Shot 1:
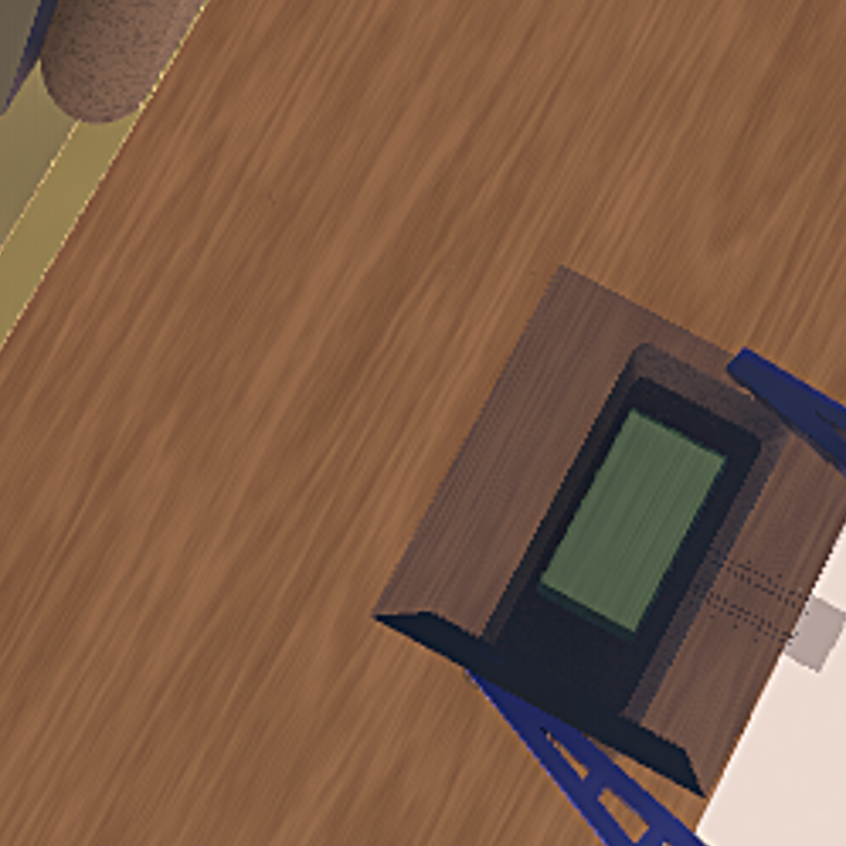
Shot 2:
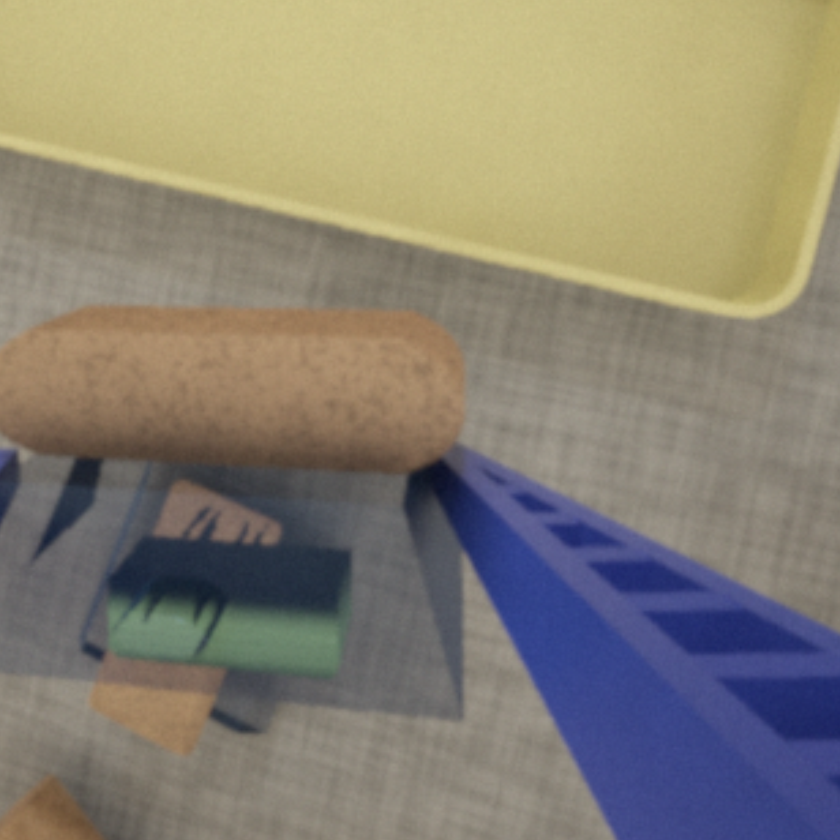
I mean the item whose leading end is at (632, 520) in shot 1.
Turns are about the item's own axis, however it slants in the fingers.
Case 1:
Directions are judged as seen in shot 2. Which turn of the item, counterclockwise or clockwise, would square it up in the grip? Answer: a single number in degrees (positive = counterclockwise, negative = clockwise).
13
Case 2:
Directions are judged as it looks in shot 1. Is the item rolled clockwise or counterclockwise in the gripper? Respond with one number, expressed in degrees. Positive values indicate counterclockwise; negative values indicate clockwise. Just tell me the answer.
13
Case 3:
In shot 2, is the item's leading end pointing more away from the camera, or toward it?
Away
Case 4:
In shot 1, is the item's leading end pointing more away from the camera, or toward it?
Toward
